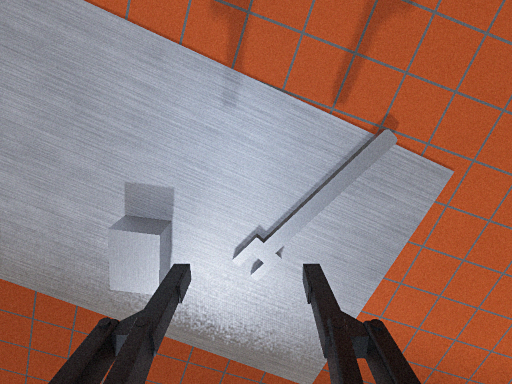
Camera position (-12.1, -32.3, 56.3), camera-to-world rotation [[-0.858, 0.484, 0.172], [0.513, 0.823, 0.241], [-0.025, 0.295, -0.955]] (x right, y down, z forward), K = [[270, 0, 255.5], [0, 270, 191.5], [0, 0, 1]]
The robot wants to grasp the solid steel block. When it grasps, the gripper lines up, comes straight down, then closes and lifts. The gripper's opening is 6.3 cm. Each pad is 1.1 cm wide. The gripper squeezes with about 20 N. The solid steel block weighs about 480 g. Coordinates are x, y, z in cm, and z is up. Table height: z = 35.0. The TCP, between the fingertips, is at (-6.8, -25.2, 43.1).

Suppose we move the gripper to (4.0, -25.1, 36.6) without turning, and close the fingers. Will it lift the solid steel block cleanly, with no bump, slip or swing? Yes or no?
Yes

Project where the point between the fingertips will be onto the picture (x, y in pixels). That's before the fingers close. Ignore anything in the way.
(144, 282)

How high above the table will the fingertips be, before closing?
1.6 cm

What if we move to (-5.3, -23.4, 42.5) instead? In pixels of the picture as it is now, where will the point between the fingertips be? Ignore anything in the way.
(241, 298)

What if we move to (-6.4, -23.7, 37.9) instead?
(255, 249)

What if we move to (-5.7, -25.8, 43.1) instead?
(224, 271)
